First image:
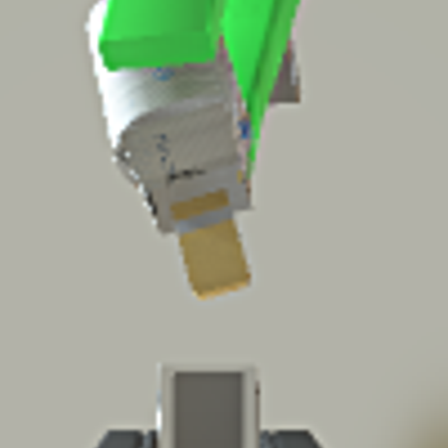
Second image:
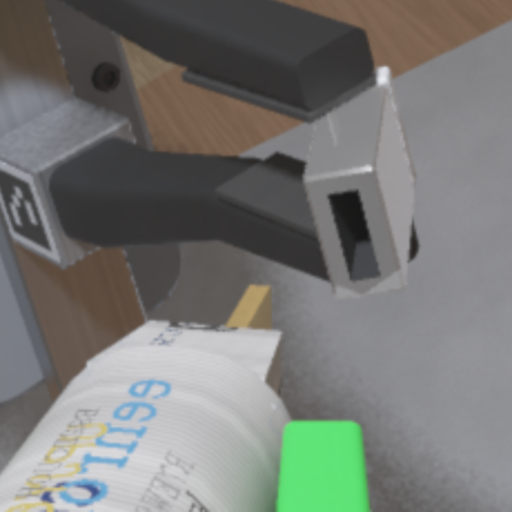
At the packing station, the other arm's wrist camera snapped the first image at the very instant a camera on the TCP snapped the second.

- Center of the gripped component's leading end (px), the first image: x=223, y=291
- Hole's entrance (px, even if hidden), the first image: x=208, y=377
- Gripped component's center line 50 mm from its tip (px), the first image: x=165, y=73
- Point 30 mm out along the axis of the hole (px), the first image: x=208, y=233
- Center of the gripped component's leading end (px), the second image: x=263, y=323
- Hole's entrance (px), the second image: x=354, y=236
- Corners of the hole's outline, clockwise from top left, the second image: x=327, y=194, x=358, y=189, x=381, y=276, x=350, y=281
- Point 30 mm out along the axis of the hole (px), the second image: x=325, y=422
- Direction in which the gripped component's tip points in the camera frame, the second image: [0.14, -0.16, 0.98]
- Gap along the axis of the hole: 10.0 mm
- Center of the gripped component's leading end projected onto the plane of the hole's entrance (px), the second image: x=276, y=267
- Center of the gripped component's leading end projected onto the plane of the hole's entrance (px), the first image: x=223, y=343

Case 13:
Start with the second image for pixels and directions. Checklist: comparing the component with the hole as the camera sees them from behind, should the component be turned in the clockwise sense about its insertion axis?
No

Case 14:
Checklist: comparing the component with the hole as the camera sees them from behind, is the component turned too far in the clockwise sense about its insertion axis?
Yes

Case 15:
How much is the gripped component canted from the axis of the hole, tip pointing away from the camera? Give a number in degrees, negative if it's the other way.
9.8

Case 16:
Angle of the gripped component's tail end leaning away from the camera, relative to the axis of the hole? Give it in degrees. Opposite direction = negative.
-9.8

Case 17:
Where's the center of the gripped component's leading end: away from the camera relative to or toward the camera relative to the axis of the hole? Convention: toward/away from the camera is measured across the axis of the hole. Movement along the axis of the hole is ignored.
Away

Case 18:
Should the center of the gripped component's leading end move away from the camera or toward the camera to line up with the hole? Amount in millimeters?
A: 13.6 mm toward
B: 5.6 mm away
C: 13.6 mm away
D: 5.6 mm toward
D

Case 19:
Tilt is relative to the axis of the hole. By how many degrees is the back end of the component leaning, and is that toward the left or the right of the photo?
6.8°, toward the left.

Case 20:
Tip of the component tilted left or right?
Right

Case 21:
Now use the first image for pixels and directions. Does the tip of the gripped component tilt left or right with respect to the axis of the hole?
Right

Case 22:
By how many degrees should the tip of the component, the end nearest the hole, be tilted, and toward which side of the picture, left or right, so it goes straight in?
11.6° to the left
